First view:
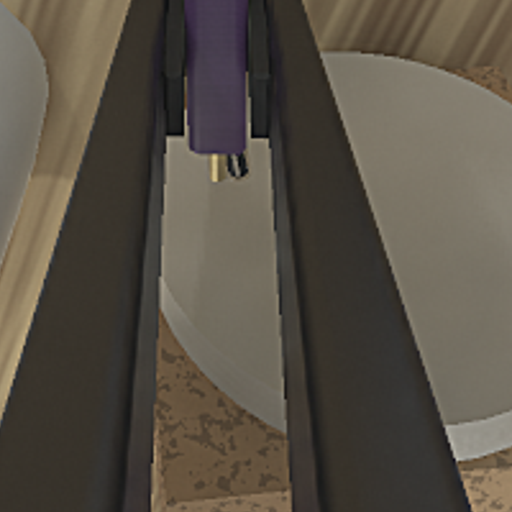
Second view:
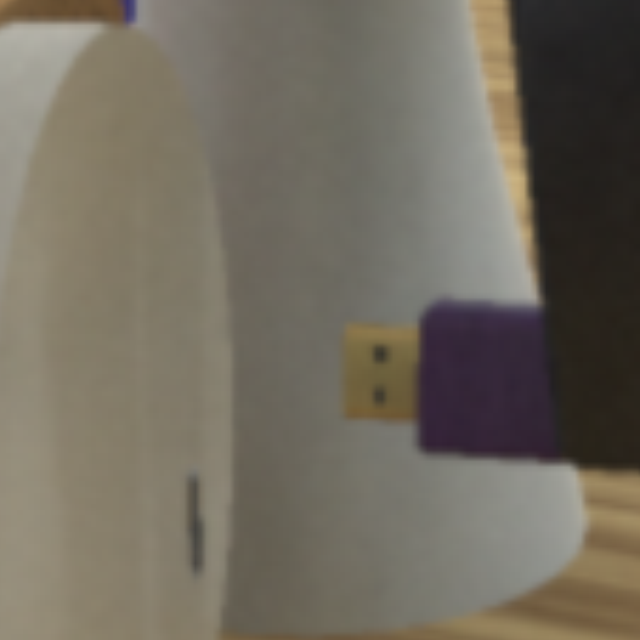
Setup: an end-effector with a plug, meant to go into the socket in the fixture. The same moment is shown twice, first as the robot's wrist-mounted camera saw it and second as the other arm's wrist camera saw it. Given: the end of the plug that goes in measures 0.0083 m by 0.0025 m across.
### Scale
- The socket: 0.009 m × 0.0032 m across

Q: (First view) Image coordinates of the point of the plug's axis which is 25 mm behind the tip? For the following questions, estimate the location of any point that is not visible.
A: (216, 24)
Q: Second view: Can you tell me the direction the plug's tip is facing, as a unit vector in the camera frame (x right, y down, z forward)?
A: [-0.99, -0.09, 0.14]
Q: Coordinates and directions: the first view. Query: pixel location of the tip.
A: (217, 161)
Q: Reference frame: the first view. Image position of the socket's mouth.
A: (234, 156)
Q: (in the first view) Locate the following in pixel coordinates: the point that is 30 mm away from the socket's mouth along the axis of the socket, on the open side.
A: (236, 11)
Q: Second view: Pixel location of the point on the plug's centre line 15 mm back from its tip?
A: (516, 382)
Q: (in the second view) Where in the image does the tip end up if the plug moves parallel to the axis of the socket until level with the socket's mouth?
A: (199, 364)
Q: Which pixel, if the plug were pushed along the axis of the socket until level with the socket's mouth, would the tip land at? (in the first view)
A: (217, 223)
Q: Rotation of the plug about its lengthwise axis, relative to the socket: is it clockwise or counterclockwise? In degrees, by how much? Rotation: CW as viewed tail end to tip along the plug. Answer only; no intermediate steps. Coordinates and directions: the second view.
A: Clockwise, 9°
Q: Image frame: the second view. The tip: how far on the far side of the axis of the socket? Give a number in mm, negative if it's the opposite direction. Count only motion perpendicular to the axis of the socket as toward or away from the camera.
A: -0.1
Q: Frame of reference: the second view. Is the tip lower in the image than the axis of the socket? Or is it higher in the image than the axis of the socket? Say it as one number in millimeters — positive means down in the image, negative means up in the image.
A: -13.8
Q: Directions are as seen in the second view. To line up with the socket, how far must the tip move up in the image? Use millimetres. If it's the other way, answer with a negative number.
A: -13.8
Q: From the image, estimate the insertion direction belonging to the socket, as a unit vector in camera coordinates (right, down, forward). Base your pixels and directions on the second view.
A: [-0.98, -0.07, 0.16]
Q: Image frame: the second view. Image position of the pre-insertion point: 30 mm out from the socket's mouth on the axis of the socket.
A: (532, 540)
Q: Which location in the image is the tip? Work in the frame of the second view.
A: (345, 369)
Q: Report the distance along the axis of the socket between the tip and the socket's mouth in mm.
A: 12.9 mm
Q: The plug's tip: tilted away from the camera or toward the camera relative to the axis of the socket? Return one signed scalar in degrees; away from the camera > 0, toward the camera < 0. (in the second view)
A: -1
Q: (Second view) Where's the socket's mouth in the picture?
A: (195, 523)
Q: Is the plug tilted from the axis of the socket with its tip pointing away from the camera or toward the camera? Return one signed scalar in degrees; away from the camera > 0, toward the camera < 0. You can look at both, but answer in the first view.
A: -2
